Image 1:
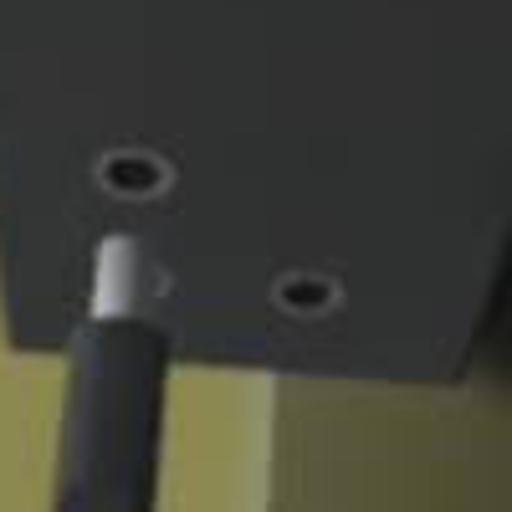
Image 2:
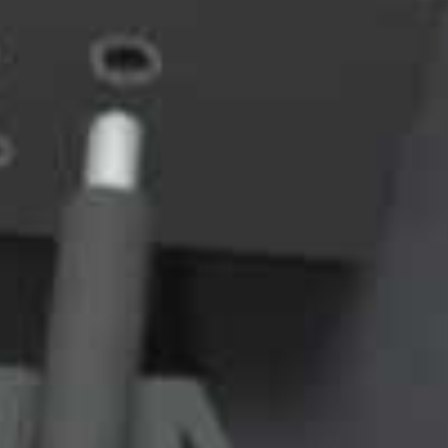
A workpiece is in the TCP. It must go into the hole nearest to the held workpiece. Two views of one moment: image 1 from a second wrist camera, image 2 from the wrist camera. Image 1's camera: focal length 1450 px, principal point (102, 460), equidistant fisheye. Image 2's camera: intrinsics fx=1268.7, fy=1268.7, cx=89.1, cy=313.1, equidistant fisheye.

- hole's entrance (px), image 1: (133, 174)
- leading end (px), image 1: (130, 246)
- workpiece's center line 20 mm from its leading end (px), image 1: (111, 429)
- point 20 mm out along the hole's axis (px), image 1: (112, 347)
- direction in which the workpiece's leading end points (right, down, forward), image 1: [0.09, -0.88, 0.47]
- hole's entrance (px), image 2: (125, 61)
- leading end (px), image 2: (117, 124)
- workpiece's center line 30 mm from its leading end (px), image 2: (91, 374)
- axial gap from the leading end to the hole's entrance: 8.7 mm
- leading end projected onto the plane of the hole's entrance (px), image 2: (125, 64)
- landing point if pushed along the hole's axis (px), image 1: (139, 175)

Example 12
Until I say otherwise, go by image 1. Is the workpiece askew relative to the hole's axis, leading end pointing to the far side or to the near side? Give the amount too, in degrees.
far side, 1 degree

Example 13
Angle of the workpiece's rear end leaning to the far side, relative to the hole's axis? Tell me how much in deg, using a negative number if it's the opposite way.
-1
